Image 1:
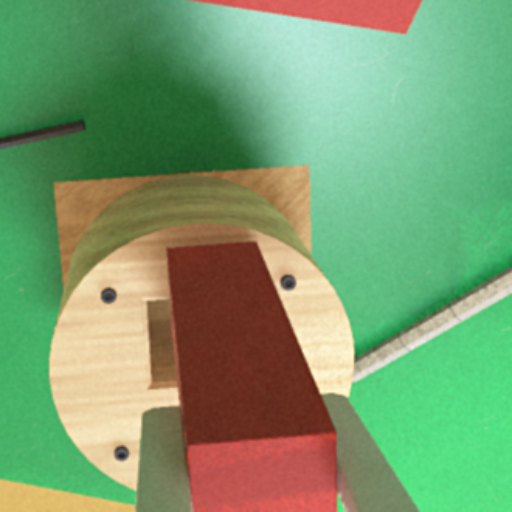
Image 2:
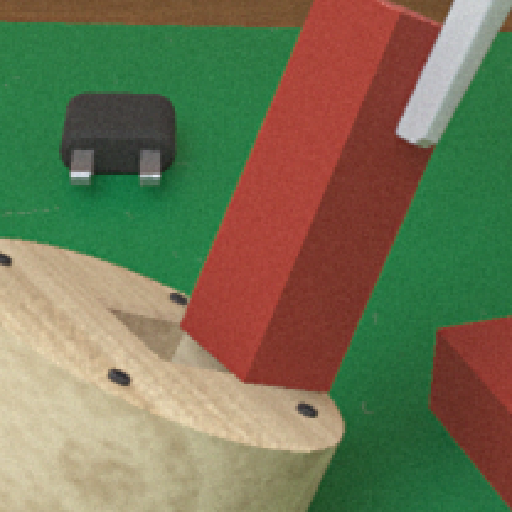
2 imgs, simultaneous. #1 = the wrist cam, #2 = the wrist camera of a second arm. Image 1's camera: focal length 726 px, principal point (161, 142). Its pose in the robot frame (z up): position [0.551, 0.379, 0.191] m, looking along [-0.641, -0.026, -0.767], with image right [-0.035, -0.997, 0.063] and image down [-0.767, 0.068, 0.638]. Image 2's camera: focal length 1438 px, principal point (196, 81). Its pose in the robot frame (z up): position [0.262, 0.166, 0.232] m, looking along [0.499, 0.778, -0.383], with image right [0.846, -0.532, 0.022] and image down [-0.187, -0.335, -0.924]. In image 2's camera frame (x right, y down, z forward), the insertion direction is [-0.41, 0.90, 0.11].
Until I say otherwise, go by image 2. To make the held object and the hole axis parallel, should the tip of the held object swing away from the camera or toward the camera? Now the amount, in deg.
toward, 2°
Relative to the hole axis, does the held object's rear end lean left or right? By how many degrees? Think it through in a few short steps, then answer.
Tip at (252, 360)
50 mm back along its center line: (350, 130)
If it were straight, that would be at (359, 133)
The difference has a component of 10.0 px left
At about 5.18 px/mm, that's 10.0 / 5.18 = 1.9 mm
Its rear end leans asin(1.9 / 50) = 2° that way, so its tip points right
=> left, 2°
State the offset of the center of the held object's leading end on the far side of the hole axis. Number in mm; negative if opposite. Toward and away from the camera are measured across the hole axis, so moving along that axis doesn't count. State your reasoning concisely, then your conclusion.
Image 2: tip at (252, 360), hole at (177, 337)
Image 1: tip at (213, 285), hole at (193, 341)
Let g be the gap along the axis, d the offset away from image 2's camera, and s the offset to the right in image 2
s ≈ 15.2 mm
In image 2 it looks 2.3 mm out along the axis: 0.96 g + 0.27 d - 0.01 s = 2.3
In image 1 it looks -12.7 mm out along the axis: 0.47 g - 0.68 d - 0.57 s = -12.7
Solving: g = 0.7 mm, d = 6.4 mm
=> 6.4
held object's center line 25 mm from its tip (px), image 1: (225, 335)
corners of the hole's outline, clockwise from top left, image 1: (145, 302), (236, 296), (239, 378), (151, 385)
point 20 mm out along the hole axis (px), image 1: (200, 381)
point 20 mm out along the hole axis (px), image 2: (220, 246)
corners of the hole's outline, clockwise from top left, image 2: (101, 300), (190, 319), (254, 375), (163, 358)
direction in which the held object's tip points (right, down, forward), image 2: [-0.37, 0.92, 0.13]
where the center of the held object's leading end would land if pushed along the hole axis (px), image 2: (251, 363)
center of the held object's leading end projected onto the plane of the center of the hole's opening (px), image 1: (213, 284)
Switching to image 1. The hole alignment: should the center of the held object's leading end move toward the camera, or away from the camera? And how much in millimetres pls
away, 14.4 mm
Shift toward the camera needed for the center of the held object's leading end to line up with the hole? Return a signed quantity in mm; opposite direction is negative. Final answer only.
-14.4
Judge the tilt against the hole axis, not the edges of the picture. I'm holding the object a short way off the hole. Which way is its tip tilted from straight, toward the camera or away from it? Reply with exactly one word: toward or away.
toward
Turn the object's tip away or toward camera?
away
